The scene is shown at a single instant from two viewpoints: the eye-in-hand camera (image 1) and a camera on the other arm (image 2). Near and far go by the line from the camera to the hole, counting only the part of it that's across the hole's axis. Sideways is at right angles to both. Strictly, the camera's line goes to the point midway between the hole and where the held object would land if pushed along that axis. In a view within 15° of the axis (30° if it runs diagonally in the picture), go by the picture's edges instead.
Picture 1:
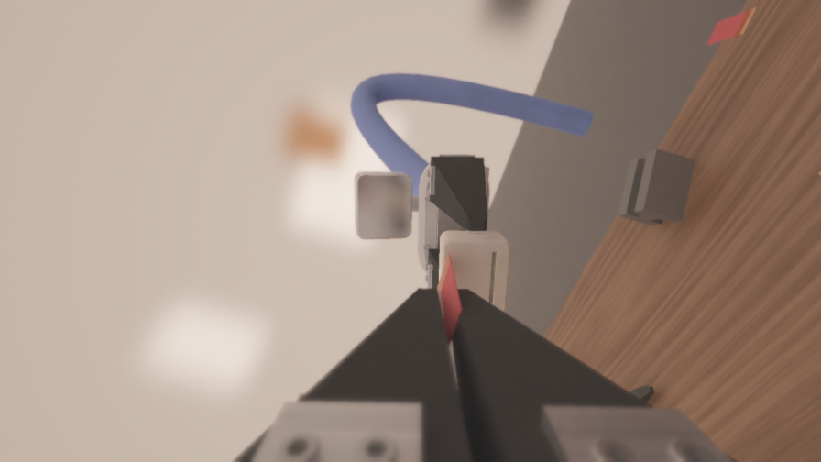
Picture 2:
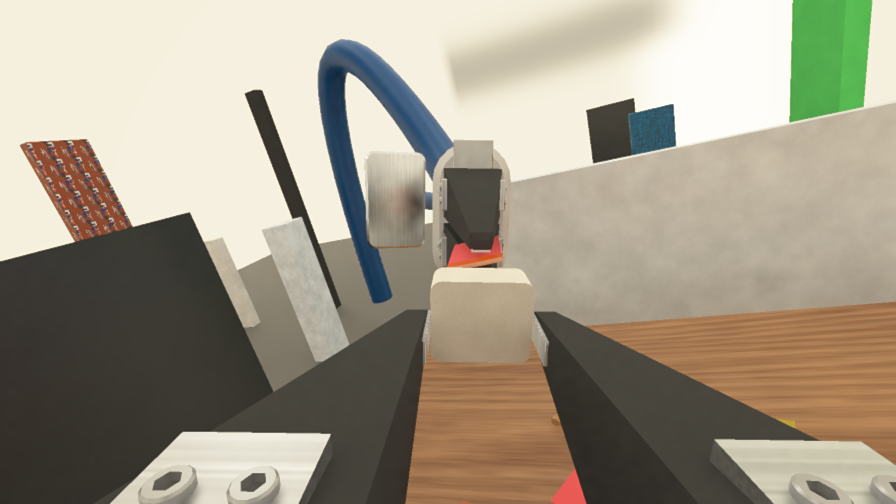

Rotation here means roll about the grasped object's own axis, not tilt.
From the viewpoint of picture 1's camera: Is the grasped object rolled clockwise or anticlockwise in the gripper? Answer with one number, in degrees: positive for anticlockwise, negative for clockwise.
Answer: -14

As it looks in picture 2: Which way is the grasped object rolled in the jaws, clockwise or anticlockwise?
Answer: Anticlockwise
